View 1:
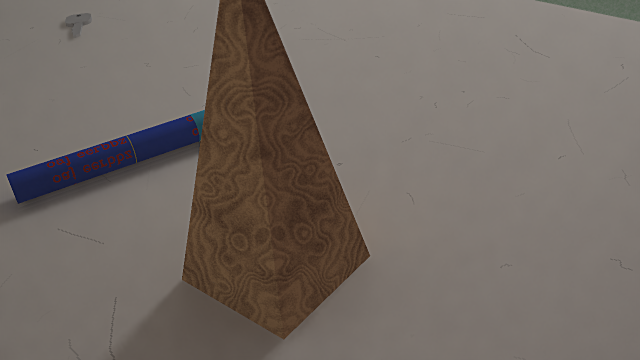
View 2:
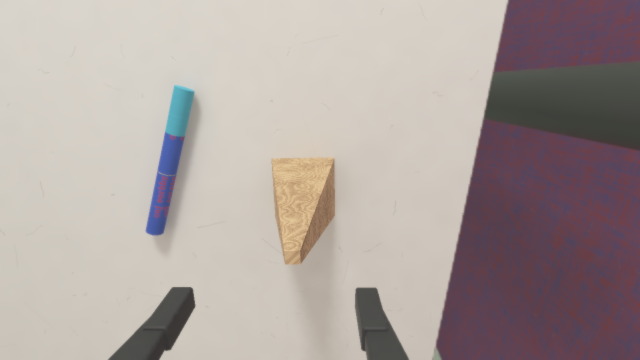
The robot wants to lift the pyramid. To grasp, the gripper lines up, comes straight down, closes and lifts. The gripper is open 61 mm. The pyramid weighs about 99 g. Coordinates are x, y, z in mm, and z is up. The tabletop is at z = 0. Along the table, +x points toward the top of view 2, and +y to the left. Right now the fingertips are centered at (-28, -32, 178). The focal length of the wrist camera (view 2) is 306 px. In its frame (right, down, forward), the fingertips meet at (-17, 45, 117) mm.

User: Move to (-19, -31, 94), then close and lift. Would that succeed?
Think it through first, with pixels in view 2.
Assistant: Open fingertips: (243, 196) and (339, 197)
Their height above the table: 94 mm
Way in: clear.
Between the pads: nothing. They close 12 mm to the side of it.
Answer: No.

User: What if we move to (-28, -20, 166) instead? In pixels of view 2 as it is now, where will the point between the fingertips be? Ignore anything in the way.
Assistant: (249, 278)

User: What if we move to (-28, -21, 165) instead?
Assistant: (252, 276)

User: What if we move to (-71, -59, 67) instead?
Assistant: (333, 248)

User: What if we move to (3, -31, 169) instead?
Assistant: (270, 212)

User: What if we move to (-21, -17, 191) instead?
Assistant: (221, 303)

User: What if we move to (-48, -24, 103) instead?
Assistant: (280, 245)
